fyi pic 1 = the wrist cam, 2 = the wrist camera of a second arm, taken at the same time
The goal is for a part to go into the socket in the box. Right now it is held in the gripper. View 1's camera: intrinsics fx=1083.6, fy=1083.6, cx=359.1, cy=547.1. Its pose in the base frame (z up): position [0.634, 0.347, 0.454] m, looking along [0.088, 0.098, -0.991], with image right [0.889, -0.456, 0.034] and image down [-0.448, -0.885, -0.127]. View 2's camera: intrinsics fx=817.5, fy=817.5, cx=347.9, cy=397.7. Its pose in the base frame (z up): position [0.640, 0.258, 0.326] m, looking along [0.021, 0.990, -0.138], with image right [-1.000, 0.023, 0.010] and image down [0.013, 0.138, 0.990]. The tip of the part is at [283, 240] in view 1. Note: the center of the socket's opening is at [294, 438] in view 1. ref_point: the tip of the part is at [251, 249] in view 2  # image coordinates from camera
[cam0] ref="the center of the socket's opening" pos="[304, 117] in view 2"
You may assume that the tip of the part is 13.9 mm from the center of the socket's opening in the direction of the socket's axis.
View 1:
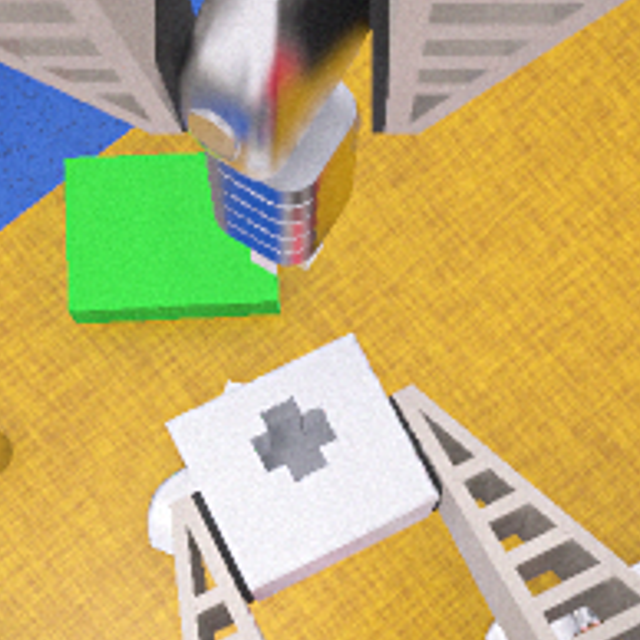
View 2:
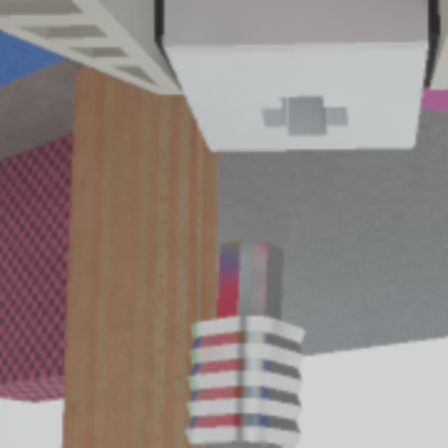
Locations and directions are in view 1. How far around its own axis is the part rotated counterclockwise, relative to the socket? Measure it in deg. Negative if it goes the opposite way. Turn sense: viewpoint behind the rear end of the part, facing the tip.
31.5
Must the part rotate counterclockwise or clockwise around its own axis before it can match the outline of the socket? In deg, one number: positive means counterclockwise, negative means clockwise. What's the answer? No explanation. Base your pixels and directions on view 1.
-31.5
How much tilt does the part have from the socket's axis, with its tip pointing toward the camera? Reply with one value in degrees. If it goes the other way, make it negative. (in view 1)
-0.6
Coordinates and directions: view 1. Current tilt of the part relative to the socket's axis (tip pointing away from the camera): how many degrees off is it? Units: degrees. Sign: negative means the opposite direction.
0.6
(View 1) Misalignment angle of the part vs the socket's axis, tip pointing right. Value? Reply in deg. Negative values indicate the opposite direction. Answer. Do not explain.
-2.0
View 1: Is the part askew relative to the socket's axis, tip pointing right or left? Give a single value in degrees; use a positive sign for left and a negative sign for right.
2.0
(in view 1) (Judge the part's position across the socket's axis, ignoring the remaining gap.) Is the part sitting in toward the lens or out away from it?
out
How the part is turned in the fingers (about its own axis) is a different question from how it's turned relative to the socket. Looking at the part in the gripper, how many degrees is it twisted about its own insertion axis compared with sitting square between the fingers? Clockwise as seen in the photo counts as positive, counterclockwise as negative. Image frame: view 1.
31.3°
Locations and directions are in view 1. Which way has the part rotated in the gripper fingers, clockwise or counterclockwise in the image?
Clockwise
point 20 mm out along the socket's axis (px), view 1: [290, 409]
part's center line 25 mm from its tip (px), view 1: [283, 172]
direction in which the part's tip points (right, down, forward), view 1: [-0.07, 0.13, 0.99]
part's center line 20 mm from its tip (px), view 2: [247, 345]
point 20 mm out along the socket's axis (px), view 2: [304, 230]
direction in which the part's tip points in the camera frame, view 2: [0.02, -0.99, 0.15]
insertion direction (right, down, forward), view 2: [-0.01, -0.99, 0.13]
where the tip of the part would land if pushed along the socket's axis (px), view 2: [251, 184]
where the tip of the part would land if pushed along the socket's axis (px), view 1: [286, 271]
